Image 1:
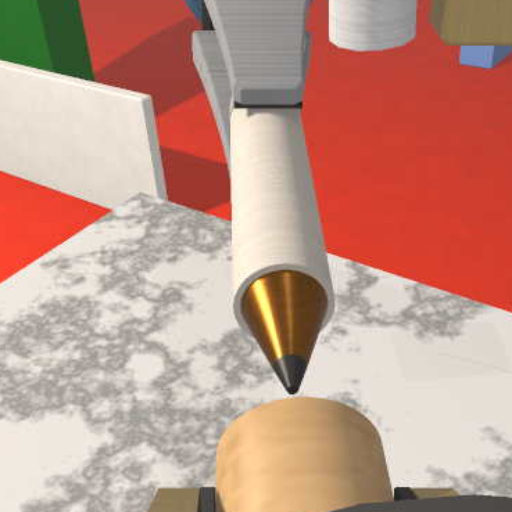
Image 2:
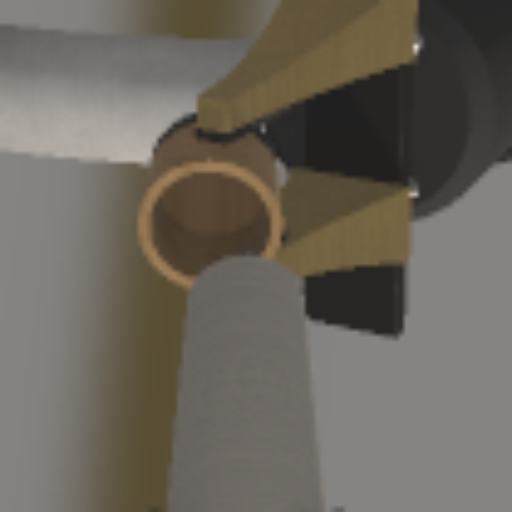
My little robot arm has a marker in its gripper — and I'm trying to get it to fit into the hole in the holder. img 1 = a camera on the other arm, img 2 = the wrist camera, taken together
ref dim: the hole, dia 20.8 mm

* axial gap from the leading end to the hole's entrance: 8 mm
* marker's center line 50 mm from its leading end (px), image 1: (275, 220)
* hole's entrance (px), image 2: (210, 227)
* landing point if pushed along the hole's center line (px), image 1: (296, 428)
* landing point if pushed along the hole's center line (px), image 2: (246, 231)
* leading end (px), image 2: (246, 250)
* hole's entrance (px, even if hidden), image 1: (299, 457)
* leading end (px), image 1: (292, 390)
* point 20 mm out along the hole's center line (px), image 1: (290, 368)
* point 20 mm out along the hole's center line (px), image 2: (206, 276)
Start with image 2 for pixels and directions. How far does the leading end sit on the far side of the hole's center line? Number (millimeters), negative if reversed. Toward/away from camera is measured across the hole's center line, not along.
1
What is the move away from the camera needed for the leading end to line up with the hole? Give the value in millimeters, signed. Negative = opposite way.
-1
